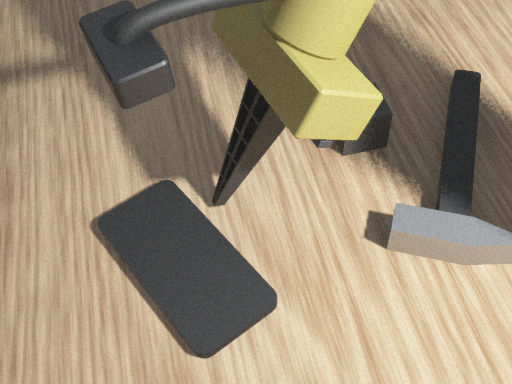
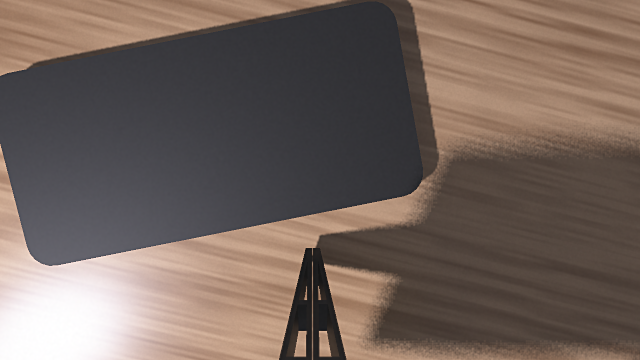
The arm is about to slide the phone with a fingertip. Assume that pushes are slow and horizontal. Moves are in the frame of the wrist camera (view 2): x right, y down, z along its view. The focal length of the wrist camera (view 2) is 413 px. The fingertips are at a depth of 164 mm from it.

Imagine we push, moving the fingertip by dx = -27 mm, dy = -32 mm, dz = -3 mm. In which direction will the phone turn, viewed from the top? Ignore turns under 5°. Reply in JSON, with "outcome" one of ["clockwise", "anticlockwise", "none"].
{"outcome": "none"}
